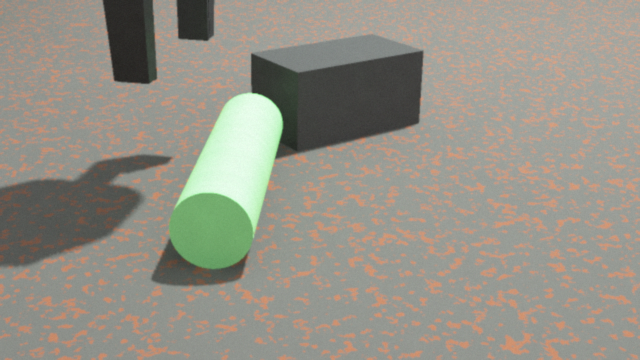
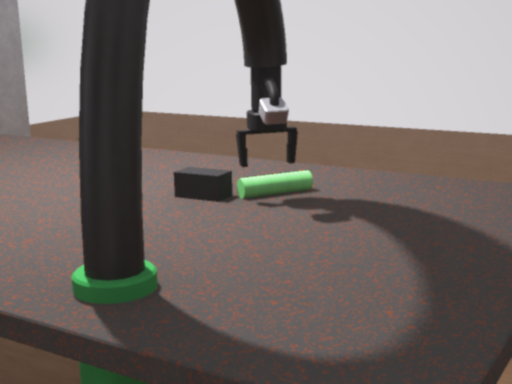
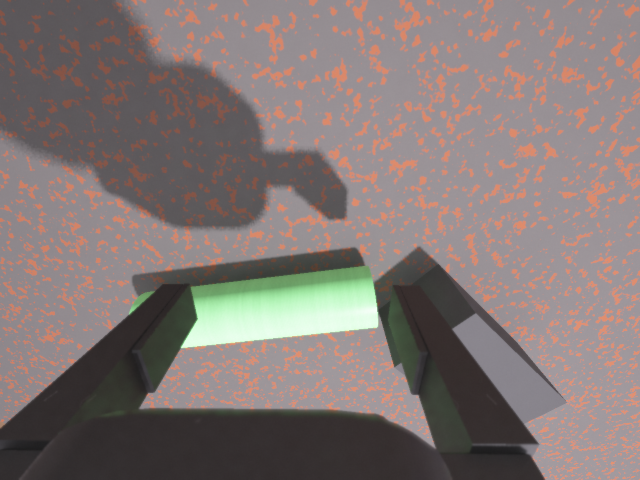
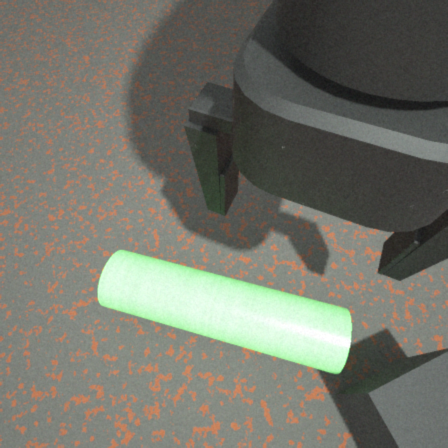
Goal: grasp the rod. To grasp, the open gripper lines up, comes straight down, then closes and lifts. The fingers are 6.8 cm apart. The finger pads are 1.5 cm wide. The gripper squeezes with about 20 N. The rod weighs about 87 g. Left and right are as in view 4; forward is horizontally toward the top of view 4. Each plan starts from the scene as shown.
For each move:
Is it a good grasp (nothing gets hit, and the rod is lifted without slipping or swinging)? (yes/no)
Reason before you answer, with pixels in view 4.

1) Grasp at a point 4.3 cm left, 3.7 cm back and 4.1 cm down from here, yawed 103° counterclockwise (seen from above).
Open fingertips: [193, 410] and [221, 270]
Their height above the table: 1.7 cm
Way in: clear.
The fingers overlap it by 1.5 cm from their tips.
Width at the pads: 3.1 cm
Once gripped, the pads press on it about 5° from head-on.
Weight: about 87 g
Center of mass: [221, 307], 0.4 cm horizontally from the middle of where it's gripped
The pads can hold that.
Answer: yes

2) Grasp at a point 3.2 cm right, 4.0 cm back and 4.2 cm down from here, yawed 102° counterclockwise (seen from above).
Open fingertips: [360, 419] and [358, 276]
Their height above the table: 1.6 cm
Way in: a finger hits the box at [407, 433].
Answer: no

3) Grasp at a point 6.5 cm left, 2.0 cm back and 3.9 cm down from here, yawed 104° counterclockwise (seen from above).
Open fingertips: [148, 369] and [183, 241]
Their height above the table: 1.8 cm
Way in: clear.
The fingers overlap it by 1.3 cm from their tips.
Width at the pads: 3.1 cm
Once gripped, the pads press on it about 15° from head-on.
Weight: about 87 g
Center of mass: [221, 307], 2.8 cm horizontally from the middle of where it's gripped
The pads can hold that.
Answer: yes
